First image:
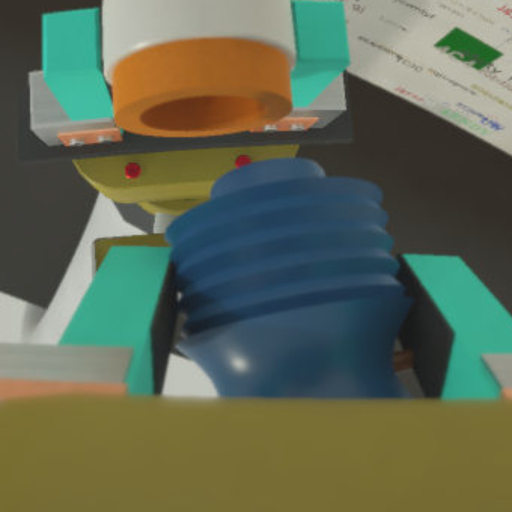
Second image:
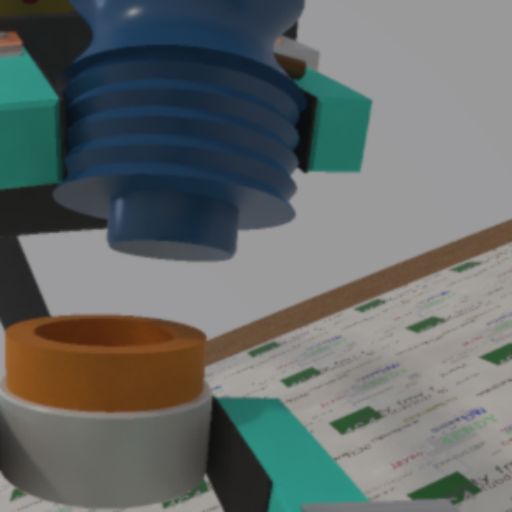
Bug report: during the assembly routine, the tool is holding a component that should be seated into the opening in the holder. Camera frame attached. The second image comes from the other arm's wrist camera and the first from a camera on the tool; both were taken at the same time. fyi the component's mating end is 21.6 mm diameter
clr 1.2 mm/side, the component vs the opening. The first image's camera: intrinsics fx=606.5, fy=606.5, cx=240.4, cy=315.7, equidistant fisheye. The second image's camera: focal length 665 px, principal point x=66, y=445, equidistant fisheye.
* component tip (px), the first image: x=266, y=180
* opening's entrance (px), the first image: x=203, y=115
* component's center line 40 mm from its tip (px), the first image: x=308, y=395
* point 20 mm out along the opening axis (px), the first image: x=210, y=219
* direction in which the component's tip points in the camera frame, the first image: [-0.18, -0.97, 0.14]
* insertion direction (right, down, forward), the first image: [-0.07, -1.00, -0.06]
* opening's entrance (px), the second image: x=105, y=331
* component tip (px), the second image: x=171, y=251
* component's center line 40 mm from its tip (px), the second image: x=183, y=35
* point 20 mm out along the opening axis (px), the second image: x=107, y=210
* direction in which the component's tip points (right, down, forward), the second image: [-0.08, 0.99, 0.15]
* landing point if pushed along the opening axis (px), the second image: x=168, y=330
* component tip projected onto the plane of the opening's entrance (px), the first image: x=260, y=111

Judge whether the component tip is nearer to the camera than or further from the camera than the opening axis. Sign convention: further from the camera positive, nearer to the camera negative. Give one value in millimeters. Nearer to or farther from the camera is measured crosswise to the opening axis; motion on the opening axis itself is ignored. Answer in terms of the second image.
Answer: 2.3

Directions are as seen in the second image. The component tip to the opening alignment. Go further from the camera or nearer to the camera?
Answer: nearer

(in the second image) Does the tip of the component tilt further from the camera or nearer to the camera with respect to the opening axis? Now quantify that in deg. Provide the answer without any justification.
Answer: nearer, 12°

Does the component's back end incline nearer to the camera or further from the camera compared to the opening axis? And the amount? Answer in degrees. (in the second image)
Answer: further, 12°

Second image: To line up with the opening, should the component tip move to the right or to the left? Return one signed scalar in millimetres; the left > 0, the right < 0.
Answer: 10.5

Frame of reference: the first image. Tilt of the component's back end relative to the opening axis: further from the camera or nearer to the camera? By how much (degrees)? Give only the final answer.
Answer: nearer, 11°

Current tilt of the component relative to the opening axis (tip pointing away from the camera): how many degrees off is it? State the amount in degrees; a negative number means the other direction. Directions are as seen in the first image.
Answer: 11

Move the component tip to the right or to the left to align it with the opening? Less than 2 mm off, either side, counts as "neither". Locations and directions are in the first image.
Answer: left

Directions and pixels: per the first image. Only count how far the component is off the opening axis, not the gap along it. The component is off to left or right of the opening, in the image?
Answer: Right

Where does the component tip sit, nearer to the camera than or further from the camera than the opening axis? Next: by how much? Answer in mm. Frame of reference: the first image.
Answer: further, 0.5 mm
